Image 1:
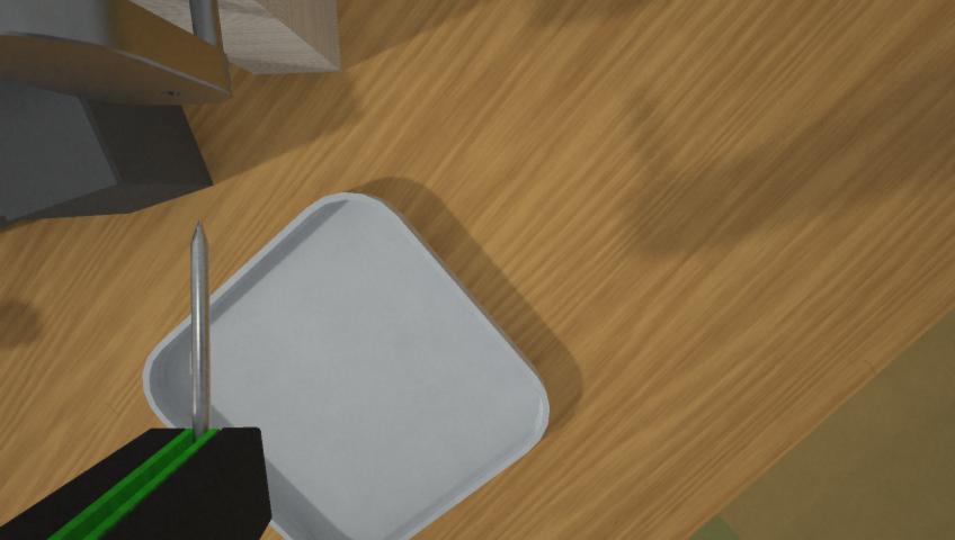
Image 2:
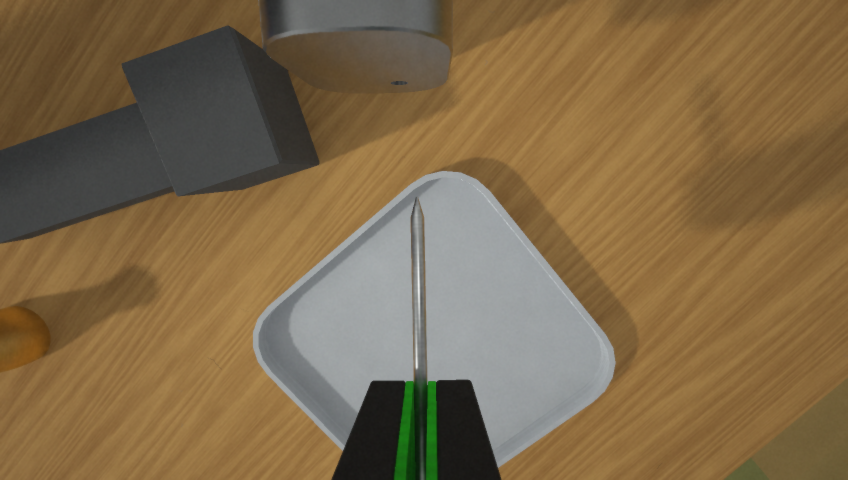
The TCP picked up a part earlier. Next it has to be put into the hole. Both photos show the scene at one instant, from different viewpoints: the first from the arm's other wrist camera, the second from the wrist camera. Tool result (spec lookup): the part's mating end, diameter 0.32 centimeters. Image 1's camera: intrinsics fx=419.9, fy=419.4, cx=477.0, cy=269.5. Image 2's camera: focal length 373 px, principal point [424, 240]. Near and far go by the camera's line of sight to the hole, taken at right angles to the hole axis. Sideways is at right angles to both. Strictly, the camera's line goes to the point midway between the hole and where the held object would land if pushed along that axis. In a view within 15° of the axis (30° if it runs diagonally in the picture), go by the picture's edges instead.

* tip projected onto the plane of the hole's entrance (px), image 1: [180, 90]
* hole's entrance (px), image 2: [399, 83]
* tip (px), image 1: [199, 221]
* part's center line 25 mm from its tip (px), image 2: [419, 306]
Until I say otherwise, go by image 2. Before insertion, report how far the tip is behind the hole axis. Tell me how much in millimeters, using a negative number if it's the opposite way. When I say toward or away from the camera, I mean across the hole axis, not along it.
-2.4
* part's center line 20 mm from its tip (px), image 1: [200, 319]
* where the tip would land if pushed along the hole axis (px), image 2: [413, 80]
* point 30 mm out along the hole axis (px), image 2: [403, 216]
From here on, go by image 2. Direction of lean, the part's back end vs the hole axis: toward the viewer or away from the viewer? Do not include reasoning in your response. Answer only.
toward
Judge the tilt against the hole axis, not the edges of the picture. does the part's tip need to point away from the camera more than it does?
no
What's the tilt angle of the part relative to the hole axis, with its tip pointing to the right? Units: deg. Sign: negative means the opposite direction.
1
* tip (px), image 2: [416, 196]
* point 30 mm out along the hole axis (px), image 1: [194, 243]
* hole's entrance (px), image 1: [172, 93]
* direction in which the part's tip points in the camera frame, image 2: [-0.02, -1.00, 0.01]
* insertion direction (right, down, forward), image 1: [-0.02, -0.98, -0.18]
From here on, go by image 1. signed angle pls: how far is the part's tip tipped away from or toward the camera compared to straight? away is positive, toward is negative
+9°
